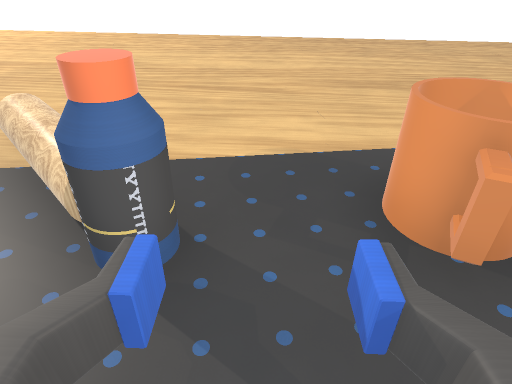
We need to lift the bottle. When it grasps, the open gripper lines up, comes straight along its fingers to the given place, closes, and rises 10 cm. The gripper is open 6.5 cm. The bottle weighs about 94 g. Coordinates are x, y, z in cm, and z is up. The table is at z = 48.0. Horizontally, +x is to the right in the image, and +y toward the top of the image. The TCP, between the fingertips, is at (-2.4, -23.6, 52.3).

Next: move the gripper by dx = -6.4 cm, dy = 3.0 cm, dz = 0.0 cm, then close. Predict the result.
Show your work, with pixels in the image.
Open fingertips: (25, 208) and (181, 211)
Their height above the table: 4.3 cm
Way in: clear.
Between the pads: nothing. They close 0.5 cm short of it.
Answer: The fingers miss it, and close on air.
